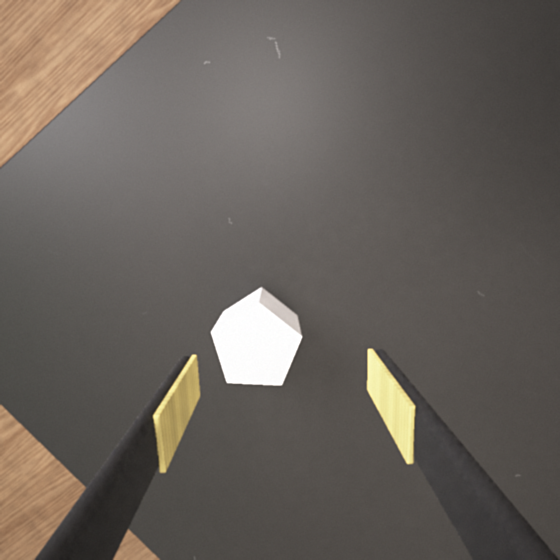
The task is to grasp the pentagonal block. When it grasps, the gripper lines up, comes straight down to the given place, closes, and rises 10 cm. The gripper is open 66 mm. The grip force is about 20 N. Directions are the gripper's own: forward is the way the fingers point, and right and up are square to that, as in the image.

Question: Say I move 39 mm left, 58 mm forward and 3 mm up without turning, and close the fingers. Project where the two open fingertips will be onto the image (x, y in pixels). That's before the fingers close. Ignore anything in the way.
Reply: (152, 325) and (269, 321)

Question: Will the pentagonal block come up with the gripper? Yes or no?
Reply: No

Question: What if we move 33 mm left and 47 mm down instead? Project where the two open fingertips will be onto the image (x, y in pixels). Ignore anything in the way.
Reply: (128, 483) and (287, 478)

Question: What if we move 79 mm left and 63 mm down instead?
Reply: (23, 520) and (179, 515)

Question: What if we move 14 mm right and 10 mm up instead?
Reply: (233, 348) and (404, 342)

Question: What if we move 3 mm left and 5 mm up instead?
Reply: (189, 364) and (359, 358)
